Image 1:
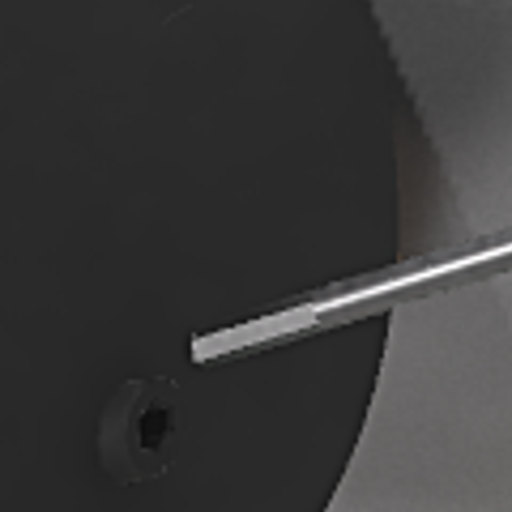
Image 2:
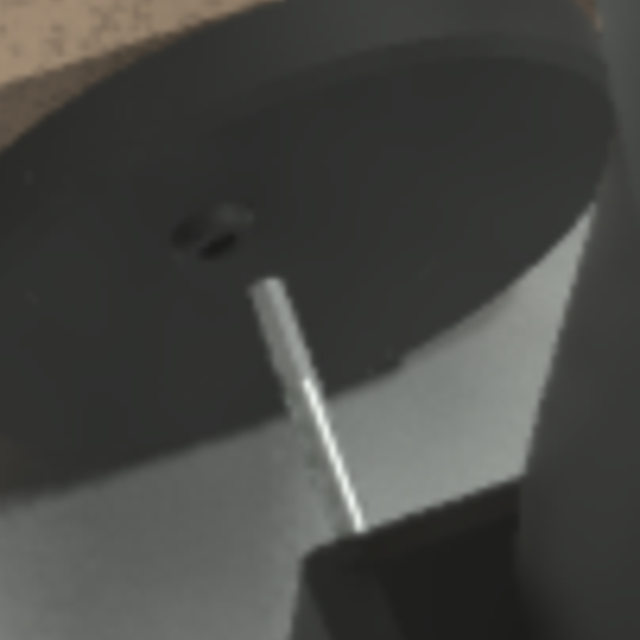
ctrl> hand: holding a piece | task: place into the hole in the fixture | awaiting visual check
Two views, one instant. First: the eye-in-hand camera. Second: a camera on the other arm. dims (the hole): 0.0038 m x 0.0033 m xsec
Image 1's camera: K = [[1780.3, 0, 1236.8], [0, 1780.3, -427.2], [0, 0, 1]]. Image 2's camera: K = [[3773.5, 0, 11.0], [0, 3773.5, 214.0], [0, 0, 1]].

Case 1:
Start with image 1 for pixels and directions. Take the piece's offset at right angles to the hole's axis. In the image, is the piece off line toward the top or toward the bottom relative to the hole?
Toward the top
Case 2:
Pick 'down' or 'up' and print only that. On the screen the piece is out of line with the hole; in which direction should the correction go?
down
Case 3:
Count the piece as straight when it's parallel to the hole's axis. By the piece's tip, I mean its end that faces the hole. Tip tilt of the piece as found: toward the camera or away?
As found, the tip is tilted 11° toward the camera.
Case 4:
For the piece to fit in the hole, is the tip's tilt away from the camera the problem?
No
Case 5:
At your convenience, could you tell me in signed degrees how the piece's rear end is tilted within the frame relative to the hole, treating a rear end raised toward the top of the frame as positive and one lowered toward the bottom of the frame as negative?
+9°
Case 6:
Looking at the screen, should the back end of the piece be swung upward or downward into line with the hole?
downward
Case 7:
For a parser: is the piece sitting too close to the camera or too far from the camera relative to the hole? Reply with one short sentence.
It is too far from the camera.
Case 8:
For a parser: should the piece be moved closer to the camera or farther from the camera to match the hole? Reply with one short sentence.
It should be moved closer to the camera.
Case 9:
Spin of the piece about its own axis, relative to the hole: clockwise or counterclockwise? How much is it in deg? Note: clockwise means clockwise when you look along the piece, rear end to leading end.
Can't tell exactly from this view: probably between 17° clockwise and 17° counterclockwise. A closer look or another angle would help.
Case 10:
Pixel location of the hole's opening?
(156, 426)
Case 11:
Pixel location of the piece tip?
(198, 348)
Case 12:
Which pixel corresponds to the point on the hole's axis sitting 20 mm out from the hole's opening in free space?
(387, 388)
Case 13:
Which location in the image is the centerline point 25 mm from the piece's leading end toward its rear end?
(503, 251)
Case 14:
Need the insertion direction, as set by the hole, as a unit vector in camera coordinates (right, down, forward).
[-0.98, 0.19, 0.07]
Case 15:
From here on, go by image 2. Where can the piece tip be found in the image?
(261, 282)
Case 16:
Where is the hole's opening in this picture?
(219, 247)
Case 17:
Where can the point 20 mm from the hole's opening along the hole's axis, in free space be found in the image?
(303, 438)
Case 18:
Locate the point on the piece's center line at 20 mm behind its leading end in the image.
(337, 488)
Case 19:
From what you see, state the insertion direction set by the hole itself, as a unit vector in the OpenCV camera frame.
[-0.35, -0.83, 0.43]
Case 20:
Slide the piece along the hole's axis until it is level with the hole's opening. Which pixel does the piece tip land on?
(251, 259)
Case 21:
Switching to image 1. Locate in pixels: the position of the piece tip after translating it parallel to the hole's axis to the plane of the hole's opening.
(170, 352)
